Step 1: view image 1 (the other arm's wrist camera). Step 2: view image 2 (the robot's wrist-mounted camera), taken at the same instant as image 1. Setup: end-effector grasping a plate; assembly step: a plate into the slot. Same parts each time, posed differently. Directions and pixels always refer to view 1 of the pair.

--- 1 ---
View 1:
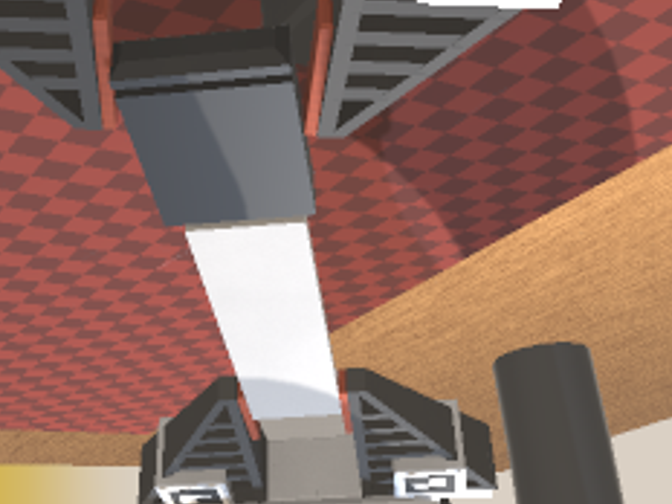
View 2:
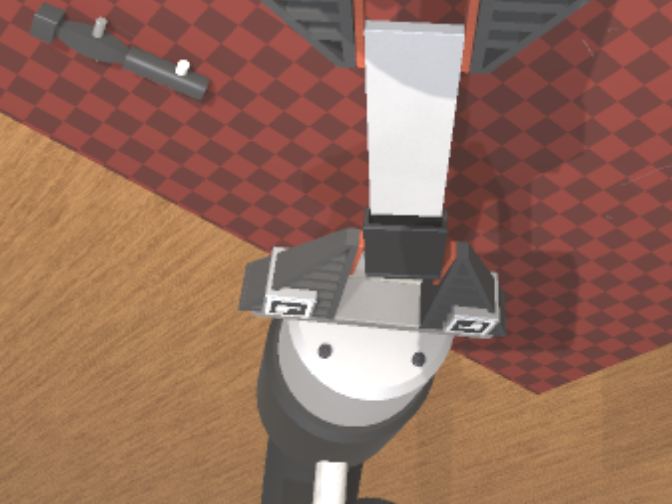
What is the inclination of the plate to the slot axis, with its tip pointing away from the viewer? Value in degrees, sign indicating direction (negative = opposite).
0
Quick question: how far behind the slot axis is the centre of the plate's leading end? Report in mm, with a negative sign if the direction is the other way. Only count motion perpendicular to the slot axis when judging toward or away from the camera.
0.0
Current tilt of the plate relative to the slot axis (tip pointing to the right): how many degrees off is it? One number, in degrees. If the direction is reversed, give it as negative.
0
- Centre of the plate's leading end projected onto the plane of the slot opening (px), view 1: (240, 203)
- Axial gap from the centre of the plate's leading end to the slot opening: 4.7 mm

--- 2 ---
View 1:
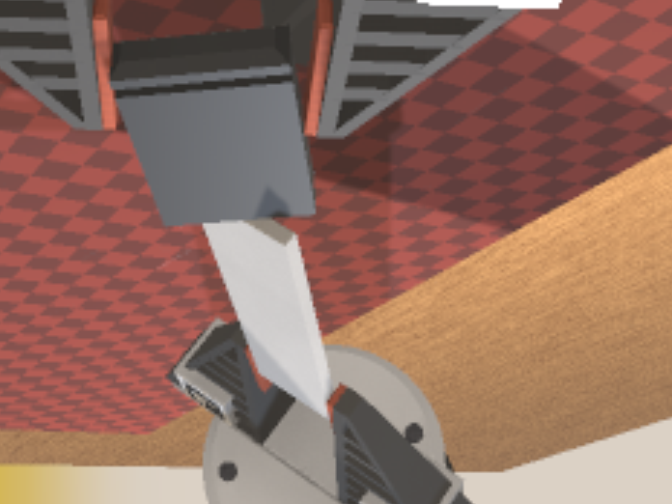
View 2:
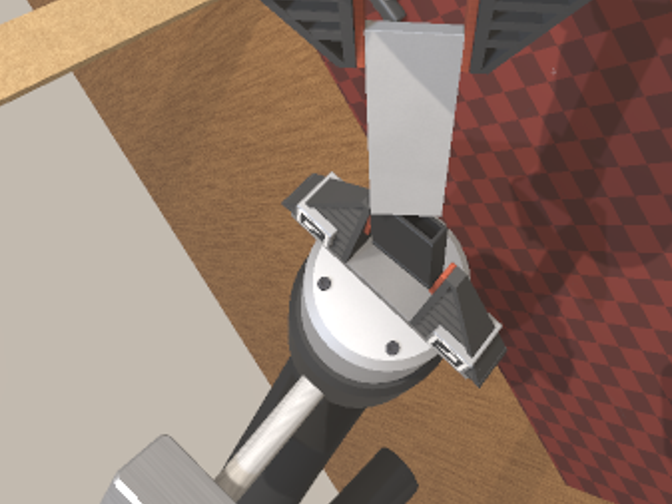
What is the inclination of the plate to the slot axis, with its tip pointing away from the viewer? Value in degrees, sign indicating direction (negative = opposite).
-2
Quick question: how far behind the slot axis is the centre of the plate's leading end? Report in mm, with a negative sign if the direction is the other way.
-0.6
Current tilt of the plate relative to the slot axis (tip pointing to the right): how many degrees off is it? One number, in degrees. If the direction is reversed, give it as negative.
-1
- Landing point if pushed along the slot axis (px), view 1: (240, 206)
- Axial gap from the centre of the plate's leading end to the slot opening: 1.0 mm

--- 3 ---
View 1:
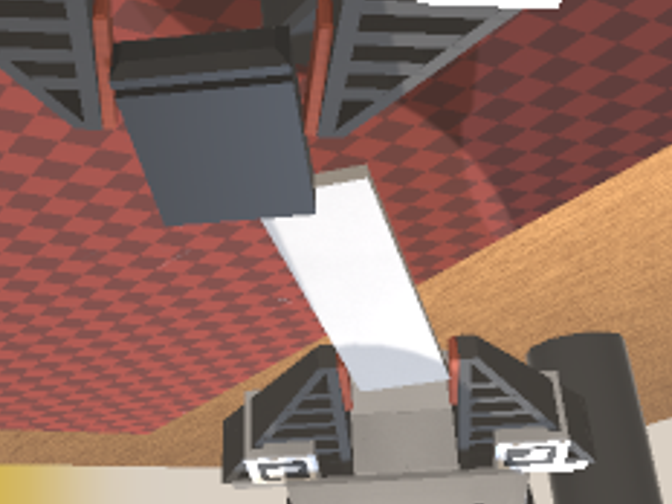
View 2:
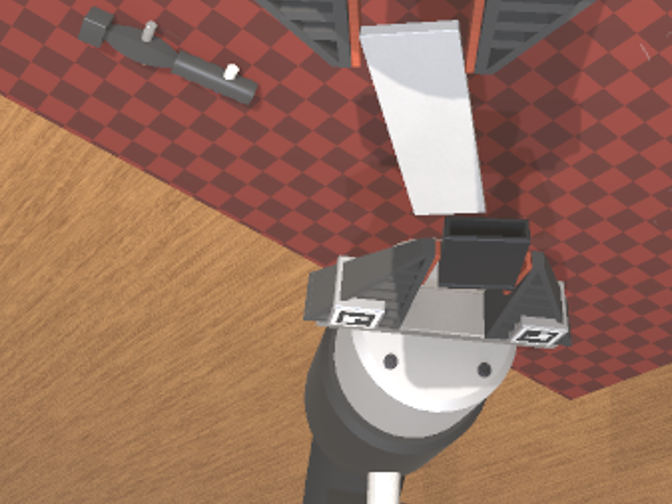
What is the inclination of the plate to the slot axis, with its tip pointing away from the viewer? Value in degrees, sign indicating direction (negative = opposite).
+2
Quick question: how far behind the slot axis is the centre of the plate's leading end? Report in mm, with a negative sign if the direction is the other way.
+2.7
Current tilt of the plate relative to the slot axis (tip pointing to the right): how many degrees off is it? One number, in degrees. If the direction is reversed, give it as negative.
-10
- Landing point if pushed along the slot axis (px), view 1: (306, 175)
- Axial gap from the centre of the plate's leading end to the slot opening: 1.9 mm

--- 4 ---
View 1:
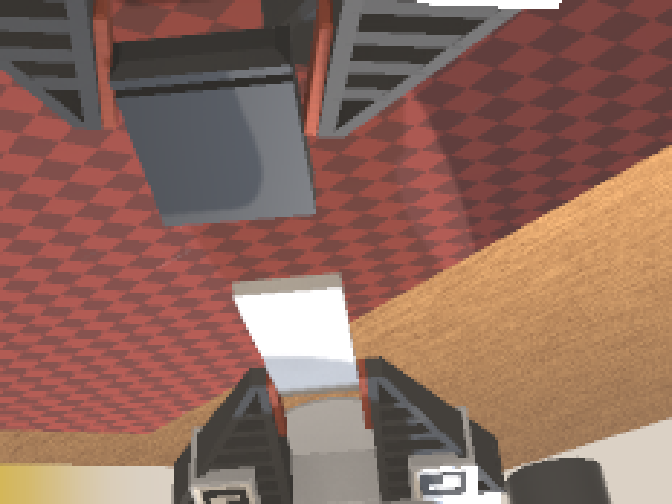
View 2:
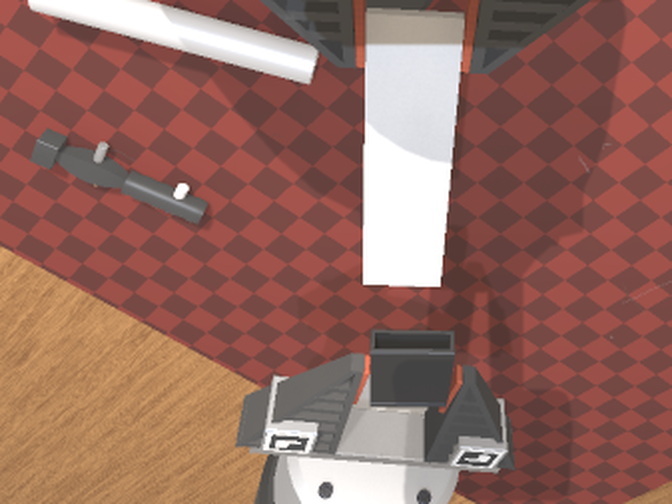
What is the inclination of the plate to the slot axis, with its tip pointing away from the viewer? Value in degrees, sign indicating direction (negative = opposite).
-10
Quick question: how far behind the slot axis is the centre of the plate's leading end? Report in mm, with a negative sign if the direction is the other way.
+0.4
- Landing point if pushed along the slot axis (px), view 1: (264, 195)
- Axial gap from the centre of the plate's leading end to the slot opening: 29.4 mm

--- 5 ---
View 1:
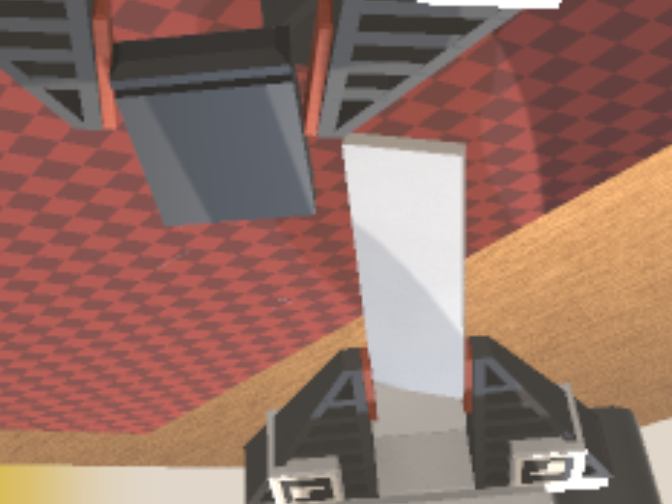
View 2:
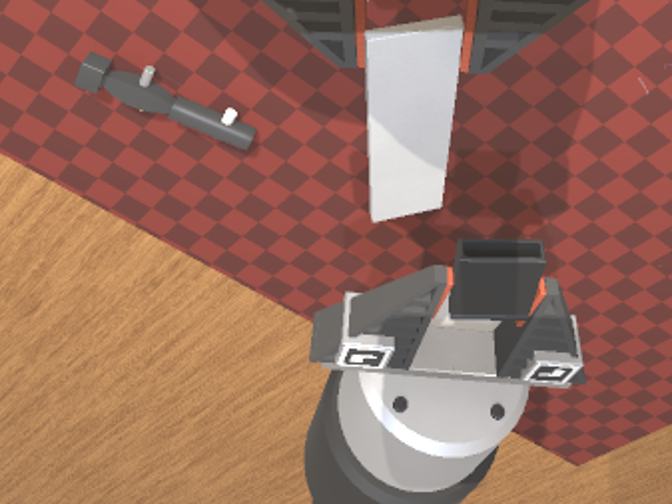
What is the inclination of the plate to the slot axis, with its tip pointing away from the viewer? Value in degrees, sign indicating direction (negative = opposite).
+6
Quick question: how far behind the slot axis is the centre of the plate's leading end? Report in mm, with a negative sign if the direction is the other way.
+8.4
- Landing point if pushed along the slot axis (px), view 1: (402, 136)
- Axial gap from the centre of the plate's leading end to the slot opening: 1.9 mm
